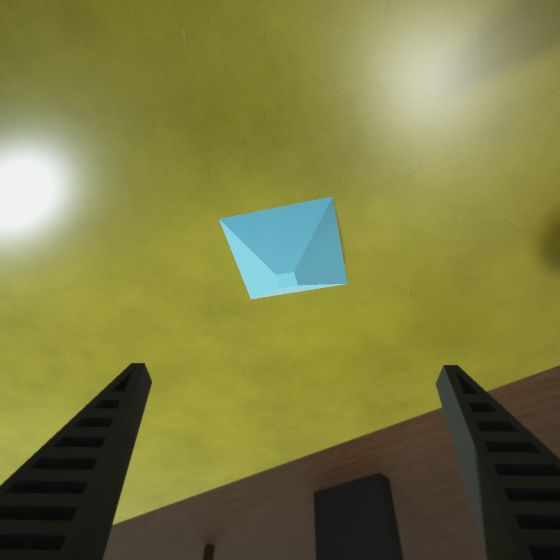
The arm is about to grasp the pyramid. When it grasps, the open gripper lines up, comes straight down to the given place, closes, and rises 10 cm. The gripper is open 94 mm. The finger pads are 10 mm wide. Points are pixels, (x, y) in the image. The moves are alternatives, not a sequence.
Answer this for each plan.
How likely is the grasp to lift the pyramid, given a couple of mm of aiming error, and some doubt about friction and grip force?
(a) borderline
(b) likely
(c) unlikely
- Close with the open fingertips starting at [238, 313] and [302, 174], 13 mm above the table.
c
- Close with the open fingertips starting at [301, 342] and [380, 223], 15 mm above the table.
c
